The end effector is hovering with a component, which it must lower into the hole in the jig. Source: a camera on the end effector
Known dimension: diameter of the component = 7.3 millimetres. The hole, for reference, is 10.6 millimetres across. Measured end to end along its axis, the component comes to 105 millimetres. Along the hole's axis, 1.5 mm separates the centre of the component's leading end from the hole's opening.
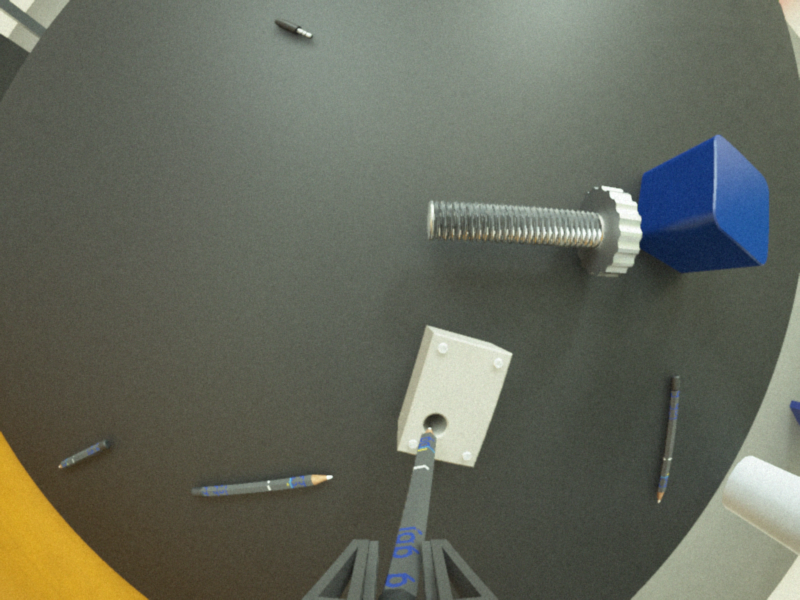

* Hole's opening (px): (435, 425)
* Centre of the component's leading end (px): (429, 428)
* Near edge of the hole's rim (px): (432, 414)
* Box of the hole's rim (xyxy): [423, 414, 447, 436]
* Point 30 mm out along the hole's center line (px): (443, 454)
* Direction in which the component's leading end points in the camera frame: [0.14, -0.02, 0.99]
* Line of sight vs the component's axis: 23°
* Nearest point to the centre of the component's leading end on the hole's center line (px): (435, 426)
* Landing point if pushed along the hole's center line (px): (429, 427)
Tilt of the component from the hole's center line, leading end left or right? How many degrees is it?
8° right
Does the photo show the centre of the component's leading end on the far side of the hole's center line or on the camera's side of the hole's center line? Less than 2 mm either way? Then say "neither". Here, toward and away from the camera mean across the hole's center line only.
neither
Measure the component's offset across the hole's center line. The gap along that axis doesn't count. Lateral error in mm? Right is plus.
-2.7 mm
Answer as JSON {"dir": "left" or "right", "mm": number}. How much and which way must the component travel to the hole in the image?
{"dir": "right", "mm": 2.7}
